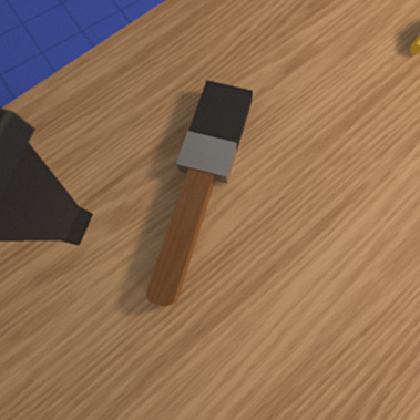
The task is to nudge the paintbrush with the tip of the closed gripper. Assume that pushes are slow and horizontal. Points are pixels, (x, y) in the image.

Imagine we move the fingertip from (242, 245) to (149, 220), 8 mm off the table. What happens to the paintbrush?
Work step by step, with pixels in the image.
In the image, it goes mostly left.
The center of mass is at (202, 172).
The push's line passes below the center of mass.
Pushing left, below the center of mass, turns it clockwise.
Answer: It slides, and turns clockwise by about 30° (seen from above).
